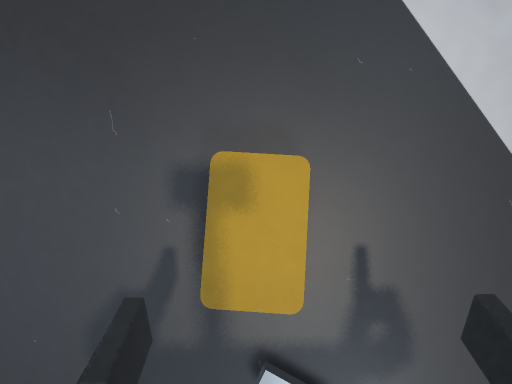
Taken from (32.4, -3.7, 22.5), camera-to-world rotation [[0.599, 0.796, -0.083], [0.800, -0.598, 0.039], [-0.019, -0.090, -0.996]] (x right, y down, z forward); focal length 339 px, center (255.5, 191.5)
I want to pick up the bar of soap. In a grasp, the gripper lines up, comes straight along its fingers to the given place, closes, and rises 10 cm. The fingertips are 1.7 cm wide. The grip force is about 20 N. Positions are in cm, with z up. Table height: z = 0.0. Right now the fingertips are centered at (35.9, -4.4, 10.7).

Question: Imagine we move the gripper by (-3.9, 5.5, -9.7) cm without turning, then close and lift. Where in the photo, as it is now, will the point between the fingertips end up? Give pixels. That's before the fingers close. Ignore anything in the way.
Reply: (318, 172)

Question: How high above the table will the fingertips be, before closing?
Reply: 1.0 cm

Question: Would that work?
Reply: No

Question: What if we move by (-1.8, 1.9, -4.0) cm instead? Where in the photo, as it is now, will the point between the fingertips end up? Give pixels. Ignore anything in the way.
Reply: (304, 235)

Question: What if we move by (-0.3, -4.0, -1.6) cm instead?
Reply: (213, 364)

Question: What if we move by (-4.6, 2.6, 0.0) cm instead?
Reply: (284, 164)

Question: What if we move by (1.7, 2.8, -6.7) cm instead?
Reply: (351, 278)
